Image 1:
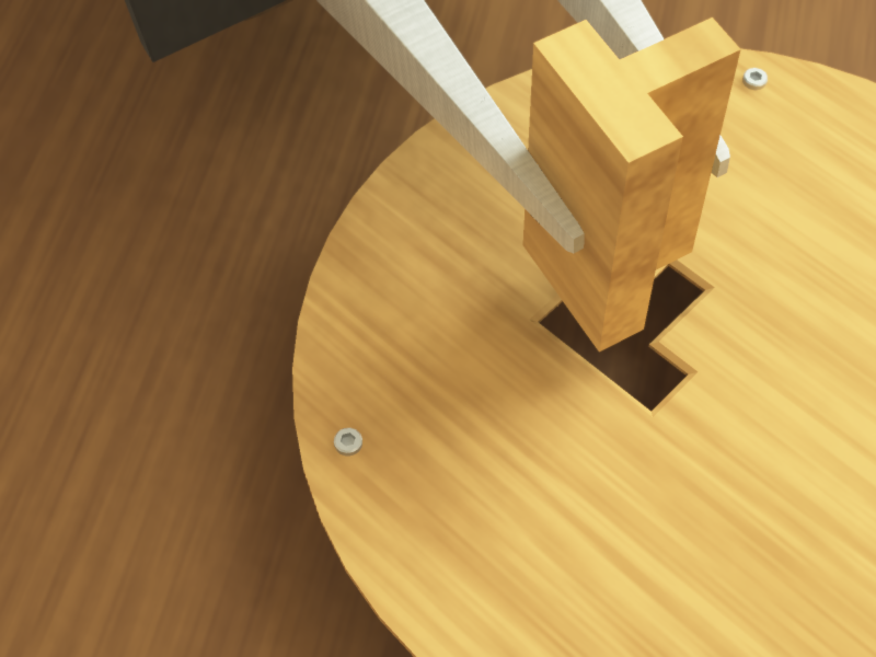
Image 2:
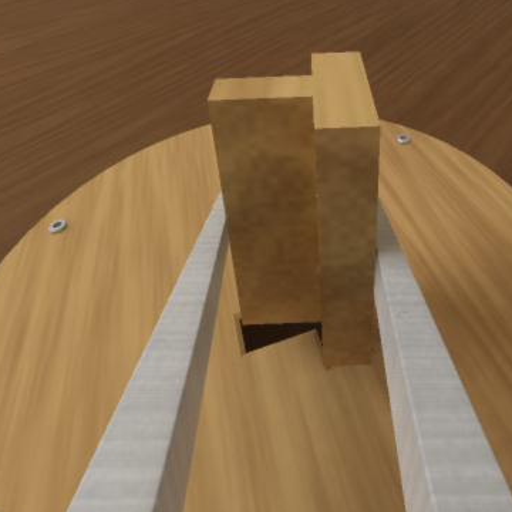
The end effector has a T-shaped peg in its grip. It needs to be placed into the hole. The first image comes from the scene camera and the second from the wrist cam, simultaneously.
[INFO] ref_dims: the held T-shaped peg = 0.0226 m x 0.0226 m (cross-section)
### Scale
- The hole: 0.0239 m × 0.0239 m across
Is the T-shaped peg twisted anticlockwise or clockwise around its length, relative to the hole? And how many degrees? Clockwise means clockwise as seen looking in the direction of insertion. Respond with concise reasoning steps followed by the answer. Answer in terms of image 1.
Across its tip, its midline runs from (560, 297) to (680, 237)
Matched to the hole, that would run from (573, 311) to (666, 224)
So it's rolled about 17° clockwise
So: 17° clockwise

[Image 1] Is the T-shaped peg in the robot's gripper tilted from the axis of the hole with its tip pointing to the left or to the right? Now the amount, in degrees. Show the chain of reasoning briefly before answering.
Tip at (621, 267)
30 mm back along its center line: (640, 150)
If it were straight, that would be at (644, 146)
The difference has a component of 3.2 px to the left
At about 7.19 px/mm, that's 3.2 / 7.19 = 0.4 mm
Its top leans asin(0.4 / 30) = 1° that way, so its tip points to the right
So: 1° right

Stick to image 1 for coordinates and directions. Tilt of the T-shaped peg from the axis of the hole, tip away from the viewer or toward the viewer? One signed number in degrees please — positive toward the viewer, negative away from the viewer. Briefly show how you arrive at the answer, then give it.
If it were straight, the T-shaped peg would be seen about 35° from end-on
It's seen about 34° from end-on
Its top leans 35 - 34 = 1° toward the viewer, so its tip points away from the viewer
So: -1

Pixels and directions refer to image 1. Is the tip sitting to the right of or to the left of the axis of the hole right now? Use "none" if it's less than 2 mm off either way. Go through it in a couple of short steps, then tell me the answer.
Tip at (621, 267), hole at (641, 317)
Gap along the axis ≈ 9.4 mm
Pushed straight in, it lands at (614, 299)
Its miss has a component of 30.1 px to the left
Scale that way ≈ 6.18 px/mm
Offset = 30.1 / 6.18 = 4.9 mm
So: left

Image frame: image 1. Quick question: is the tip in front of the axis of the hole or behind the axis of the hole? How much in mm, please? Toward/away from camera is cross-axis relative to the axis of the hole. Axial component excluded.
2.5 mm behind

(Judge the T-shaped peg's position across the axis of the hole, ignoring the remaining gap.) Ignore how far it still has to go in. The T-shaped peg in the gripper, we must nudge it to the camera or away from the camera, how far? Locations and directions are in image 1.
To the camera, 2.5 mm.
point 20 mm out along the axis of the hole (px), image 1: (657, 246)
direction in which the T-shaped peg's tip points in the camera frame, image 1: [0.02, 0.51, 0.86]
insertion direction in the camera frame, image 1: [0.00, 0.53, 0.85]
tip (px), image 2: (304, 306)
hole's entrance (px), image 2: (298, 314)
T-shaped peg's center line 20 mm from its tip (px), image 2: (299, 228)
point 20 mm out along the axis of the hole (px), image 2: (290, 245)
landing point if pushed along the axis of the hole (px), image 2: (307, 337)

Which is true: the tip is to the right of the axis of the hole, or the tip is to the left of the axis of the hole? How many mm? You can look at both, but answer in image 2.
1.3 mm right

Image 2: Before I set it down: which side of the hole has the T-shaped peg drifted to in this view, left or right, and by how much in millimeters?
Right, 1.3 millimeters

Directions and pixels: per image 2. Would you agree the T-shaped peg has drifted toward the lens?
Yes

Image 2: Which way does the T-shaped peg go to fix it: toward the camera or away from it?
Away from the camera, 5.3 mm.

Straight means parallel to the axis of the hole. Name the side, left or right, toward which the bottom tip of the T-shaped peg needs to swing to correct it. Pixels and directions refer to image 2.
right

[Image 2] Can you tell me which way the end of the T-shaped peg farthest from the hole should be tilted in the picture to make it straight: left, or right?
Left
